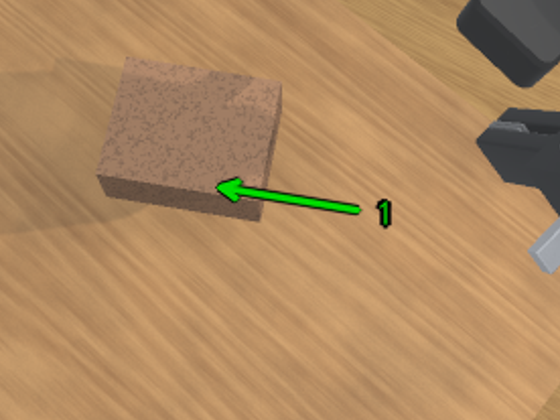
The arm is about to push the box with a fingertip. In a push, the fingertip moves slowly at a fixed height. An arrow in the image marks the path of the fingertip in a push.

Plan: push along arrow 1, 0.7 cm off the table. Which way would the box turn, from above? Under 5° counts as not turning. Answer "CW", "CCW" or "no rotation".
CW
